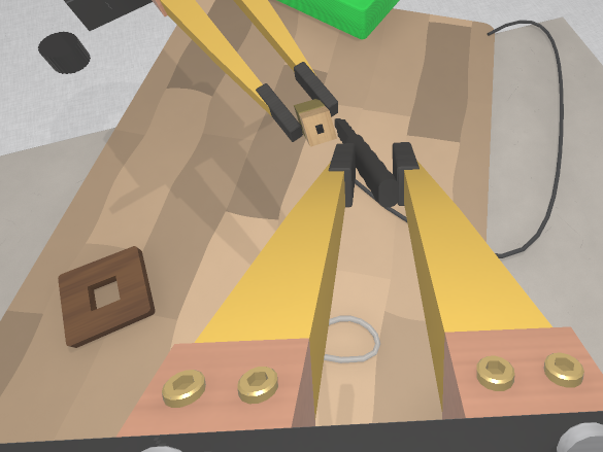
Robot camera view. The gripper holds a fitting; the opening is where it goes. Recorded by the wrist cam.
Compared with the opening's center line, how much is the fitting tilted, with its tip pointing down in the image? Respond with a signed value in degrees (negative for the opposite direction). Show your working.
Tip at [337, 122]
50 mm back along its center line: [363, 157]
If it were straight, that would be at [367, 156]
The difference has a component of 0.8 px down in the image
At about 2.53 px/mm, that's 0.8 / 2.53 = 0.3 mm
Its tail end leans asin(0.3 / 50) = 0° that way
Final answer: 0
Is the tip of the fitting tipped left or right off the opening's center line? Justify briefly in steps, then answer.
Tip at [337, 122]
50 mm back along its center line: [363, 157]
If it were straight, that would be at [367, 156]
The difference has a component of 4.5 px left
At about 2.61 px/mm, that's 4.5 / 2.61 = 1.7 mm
Its tail end leans asin(1.7 / 50) = 2° that way, so its tip points right
Final answer: Right
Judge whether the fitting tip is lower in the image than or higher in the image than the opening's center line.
Higher
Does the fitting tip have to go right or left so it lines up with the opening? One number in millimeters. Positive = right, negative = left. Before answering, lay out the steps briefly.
Tip at [337, 122], opening at [319, 129]
Gap along the axis ≈ 3.0 mm
Pushed straight in, it lands at [336, 120]
Its miss has a component of 16.7 px right
Scale that way ≈ 2.09 px/mm
Offset = 16.7 / 2.09 = 8.0 mm
Final answer: -8.0
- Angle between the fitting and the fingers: 15°
